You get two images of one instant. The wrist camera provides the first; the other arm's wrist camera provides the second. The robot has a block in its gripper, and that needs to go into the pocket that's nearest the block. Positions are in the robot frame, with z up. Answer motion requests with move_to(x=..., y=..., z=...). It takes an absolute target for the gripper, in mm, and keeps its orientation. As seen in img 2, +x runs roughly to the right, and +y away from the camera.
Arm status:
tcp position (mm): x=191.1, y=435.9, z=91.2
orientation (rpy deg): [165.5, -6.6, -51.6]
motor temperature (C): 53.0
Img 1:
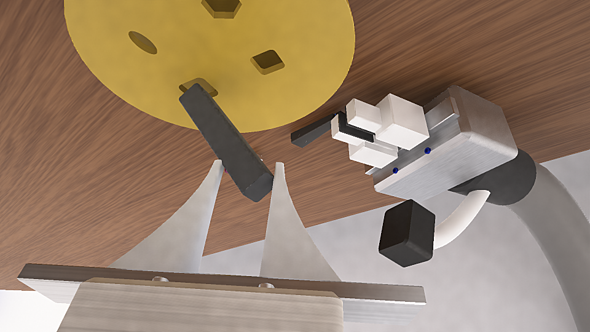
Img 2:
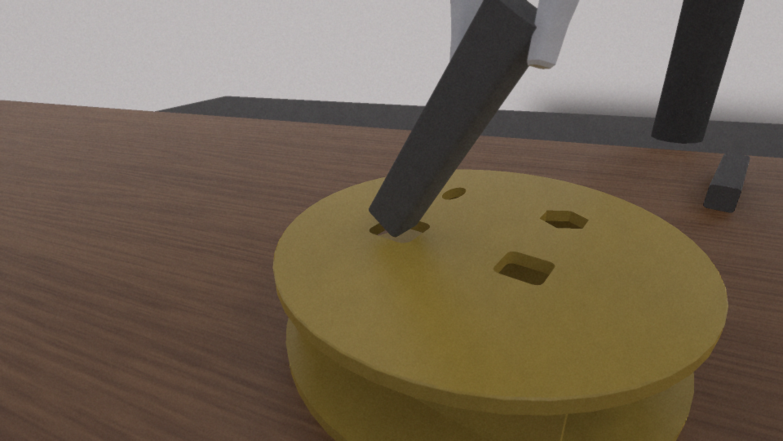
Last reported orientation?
[165.5, -6.6, -51.6]
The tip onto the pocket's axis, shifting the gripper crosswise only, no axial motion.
move_to(x=193.5, y=434.9, z=91.2)
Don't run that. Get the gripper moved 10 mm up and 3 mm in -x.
move_to(x=188.1, y=435.9, z=101.2)
